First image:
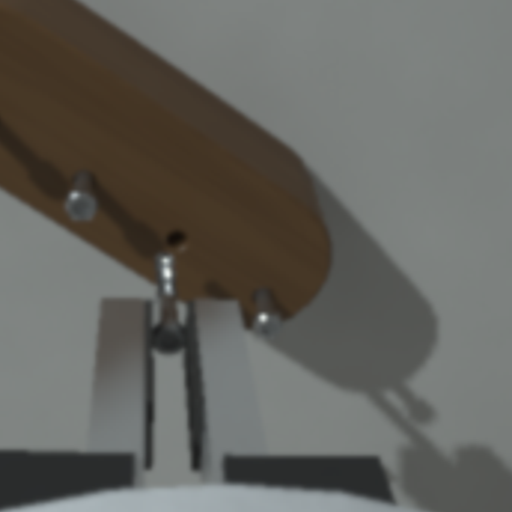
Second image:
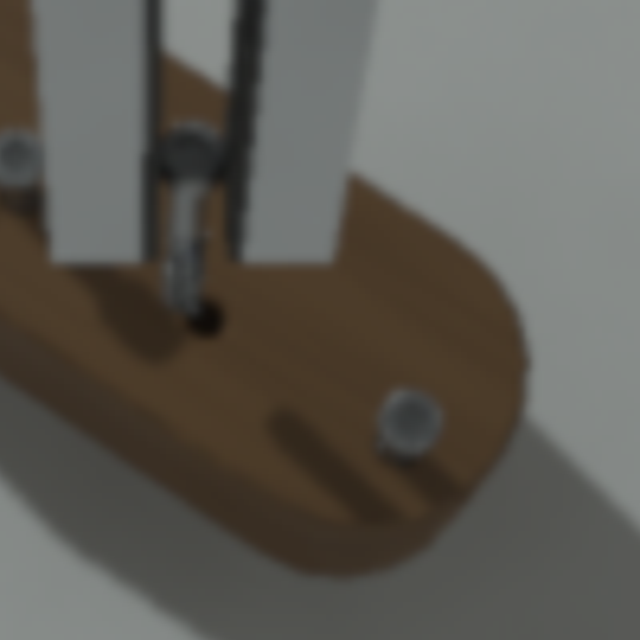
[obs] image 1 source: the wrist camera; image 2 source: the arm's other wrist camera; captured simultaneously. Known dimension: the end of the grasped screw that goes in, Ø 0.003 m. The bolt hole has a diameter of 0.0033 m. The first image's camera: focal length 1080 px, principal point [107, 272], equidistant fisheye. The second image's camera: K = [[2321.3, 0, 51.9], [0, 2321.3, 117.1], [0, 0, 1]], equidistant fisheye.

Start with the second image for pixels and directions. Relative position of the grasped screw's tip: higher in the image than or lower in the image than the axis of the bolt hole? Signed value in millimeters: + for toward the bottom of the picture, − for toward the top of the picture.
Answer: 0
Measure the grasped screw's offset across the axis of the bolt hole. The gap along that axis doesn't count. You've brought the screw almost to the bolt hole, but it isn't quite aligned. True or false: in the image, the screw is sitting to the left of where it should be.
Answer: True
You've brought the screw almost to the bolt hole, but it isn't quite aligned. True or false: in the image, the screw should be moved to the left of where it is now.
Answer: False
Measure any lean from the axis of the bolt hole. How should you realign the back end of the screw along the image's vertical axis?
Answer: Tilt it down
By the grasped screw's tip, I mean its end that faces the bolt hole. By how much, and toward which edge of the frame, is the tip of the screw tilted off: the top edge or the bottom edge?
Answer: 5.5° toward the bottom edge
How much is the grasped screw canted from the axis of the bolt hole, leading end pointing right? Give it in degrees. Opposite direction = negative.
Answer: -0.5
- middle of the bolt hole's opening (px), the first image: [177, 240]
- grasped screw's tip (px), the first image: [164, 261]
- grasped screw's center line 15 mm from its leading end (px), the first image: [167, 303]
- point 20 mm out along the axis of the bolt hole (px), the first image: [180, 306]
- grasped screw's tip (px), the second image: [182, 295]
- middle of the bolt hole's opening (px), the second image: [206, 319]
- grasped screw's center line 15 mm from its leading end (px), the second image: [188, 219]
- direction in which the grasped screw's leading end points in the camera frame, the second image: [0.02, 0.43, 0.90]
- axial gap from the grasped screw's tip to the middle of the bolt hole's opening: 7 mm
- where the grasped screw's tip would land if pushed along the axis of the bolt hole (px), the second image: [180, 318]
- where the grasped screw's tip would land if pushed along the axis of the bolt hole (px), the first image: [164, 240]
